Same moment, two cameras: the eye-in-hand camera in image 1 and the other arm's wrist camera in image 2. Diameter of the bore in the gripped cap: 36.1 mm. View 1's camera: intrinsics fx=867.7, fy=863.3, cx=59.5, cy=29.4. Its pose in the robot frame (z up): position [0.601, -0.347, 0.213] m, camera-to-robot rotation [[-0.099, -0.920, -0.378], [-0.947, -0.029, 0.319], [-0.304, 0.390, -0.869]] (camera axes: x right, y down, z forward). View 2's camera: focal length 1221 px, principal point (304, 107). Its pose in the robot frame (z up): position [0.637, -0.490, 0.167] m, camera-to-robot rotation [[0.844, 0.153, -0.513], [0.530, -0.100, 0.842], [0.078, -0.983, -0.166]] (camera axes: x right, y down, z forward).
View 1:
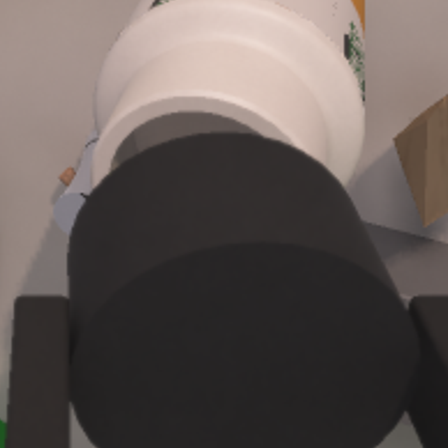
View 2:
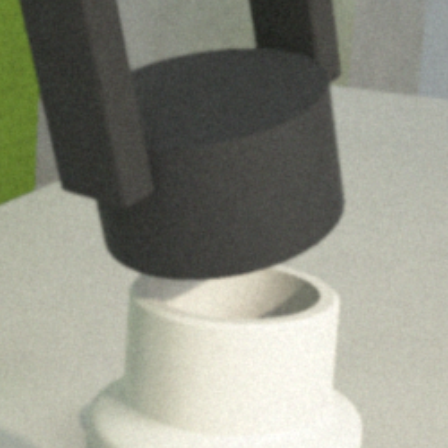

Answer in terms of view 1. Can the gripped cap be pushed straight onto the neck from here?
No. Tilt the gripped cap's tail end 17.7° to the left, pivoting on its leading end. Shift the gripped cap 3.7 mm to the left. Then guide it straight on.
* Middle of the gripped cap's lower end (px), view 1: (212, 254)
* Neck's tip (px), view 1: (201, 195)
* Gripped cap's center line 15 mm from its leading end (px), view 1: (232, 335)
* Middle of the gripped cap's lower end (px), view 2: (224, 217)
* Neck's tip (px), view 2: (235, 289)
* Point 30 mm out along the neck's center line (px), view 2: (247, 115)
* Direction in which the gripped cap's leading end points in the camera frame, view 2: [0.12, 0.91, 0.39]
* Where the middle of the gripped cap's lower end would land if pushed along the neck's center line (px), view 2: (219, 293)
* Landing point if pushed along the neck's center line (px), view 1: (225, 200)
